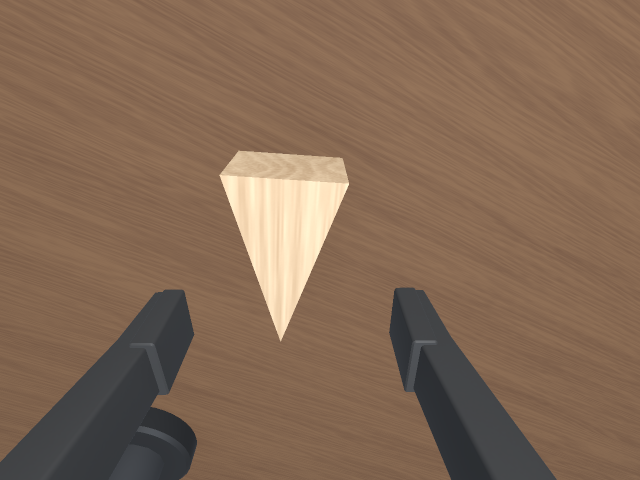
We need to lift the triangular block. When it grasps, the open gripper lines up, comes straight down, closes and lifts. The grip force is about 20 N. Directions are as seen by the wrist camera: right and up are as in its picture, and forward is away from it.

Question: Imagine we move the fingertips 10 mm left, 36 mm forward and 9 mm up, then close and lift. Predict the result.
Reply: The fingers miss it, and close on air.
